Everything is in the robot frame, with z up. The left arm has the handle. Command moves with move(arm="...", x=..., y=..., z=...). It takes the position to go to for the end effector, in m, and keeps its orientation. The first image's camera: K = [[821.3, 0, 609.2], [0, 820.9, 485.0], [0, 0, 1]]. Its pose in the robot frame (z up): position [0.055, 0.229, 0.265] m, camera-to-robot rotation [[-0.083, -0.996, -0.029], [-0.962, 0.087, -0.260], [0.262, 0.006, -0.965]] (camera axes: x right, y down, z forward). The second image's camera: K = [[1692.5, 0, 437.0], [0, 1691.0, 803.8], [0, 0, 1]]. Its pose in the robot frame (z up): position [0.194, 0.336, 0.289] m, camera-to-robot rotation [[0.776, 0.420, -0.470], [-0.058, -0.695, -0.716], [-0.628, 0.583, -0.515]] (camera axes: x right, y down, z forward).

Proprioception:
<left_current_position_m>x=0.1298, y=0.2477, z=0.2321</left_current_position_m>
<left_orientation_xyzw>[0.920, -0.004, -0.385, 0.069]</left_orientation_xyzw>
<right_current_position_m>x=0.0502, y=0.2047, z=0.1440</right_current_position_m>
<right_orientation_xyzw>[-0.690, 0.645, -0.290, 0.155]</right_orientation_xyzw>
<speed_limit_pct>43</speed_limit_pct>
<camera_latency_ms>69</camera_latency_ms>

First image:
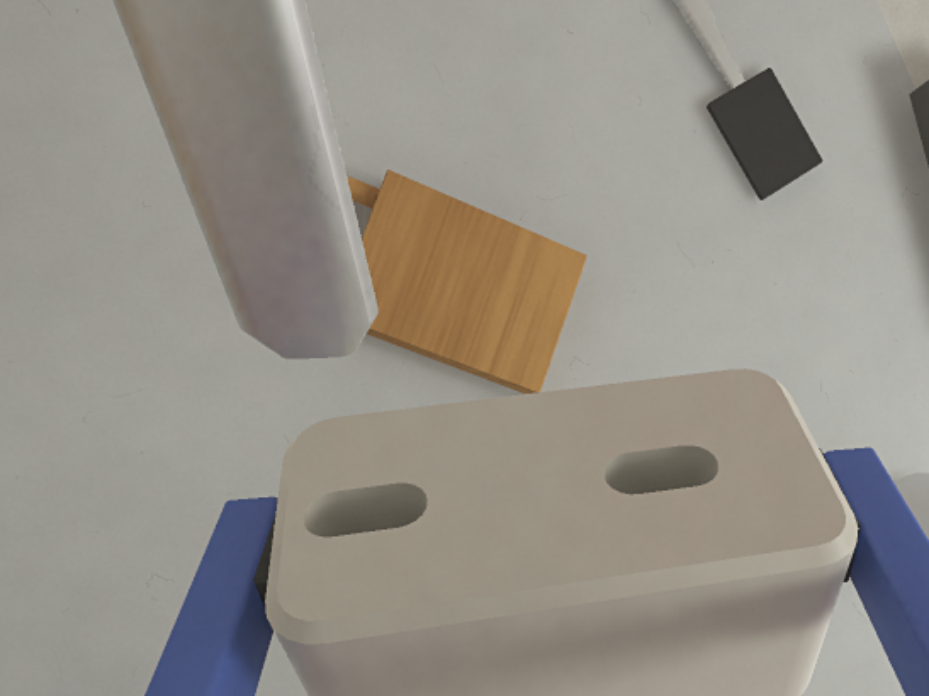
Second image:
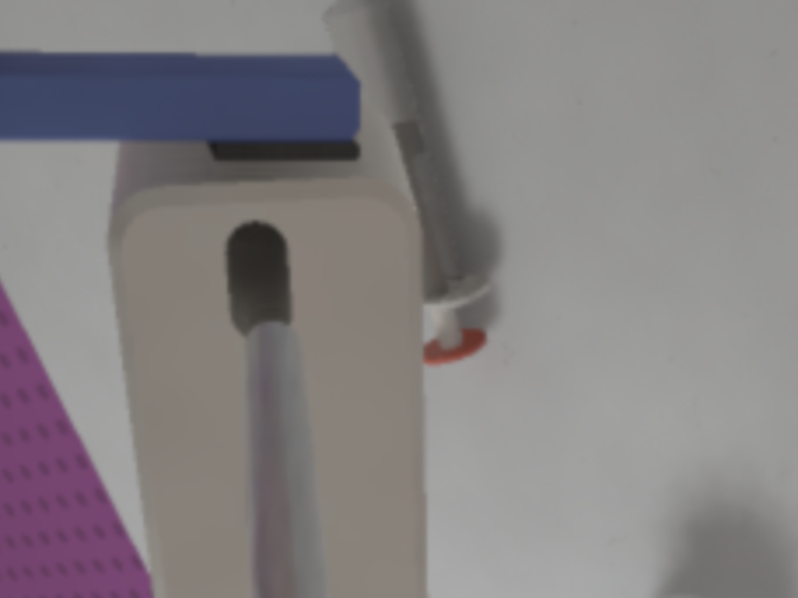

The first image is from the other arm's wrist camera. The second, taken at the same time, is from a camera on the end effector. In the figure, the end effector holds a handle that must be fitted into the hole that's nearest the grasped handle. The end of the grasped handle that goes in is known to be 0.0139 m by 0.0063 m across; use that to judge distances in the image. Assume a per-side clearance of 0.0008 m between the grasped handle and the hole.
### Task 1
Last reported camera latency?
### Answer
69 ms
